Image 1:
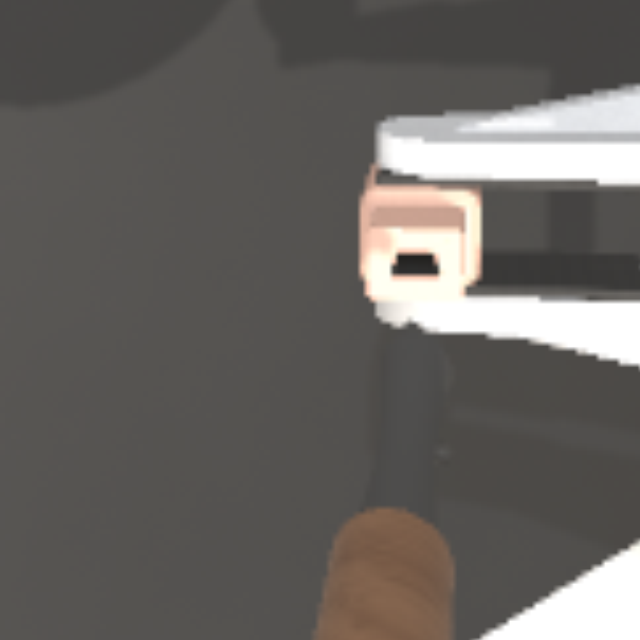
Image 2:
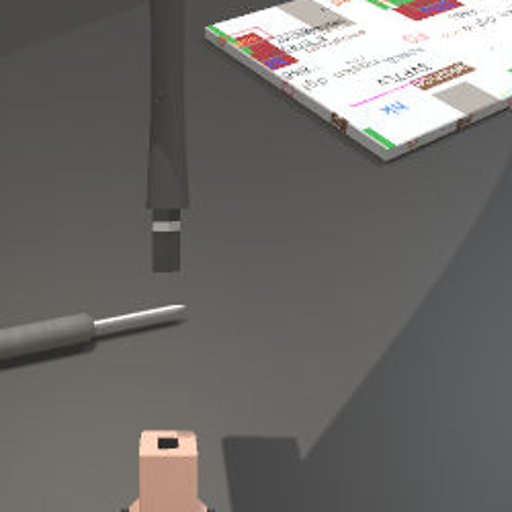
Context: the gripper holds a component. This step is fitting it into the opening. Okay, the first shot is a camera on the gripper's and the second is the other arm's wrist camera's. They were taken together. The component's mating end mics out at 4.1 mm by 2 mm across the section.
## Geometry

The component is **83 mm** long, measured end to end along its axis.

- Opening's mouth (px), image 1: (415, 265)
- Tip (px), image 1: (420, 338)
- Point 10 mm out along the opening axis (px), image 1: (410, 297)
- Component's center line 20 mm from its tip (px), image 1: (409, 428)
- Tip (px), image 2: (167, 271)
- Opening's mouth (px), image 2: (168, 443)
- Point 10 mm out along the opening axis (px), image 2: (168, 360)
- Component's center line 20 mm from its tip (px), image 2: (167, 106)
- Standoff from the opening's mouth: 21.0 mm
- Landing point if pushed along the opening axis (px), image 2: (167, 446)
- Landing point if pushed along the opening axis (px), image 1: (429, 265)

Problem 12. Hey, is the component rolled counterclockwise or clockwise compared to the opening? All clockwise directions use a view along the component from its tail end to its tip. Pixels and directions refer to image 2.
Clockwise

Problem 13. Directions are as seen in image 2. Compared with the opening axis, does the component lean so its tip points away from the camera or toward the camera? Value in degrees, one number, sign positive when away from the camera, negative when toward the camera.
+0.1

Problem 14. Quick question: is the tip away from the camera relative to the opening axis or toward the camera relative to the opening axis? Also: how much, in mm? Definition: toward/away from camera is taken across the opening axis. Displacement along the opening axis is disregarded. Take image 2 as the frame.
1.3 mm toward

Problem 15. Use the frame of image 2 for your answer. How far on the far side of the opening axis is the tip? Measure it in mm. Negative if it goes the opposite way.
-1.3

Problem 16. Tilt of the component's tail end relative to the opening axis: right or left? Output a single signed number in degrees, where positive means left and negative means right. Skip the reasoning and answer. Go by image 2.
+0.1
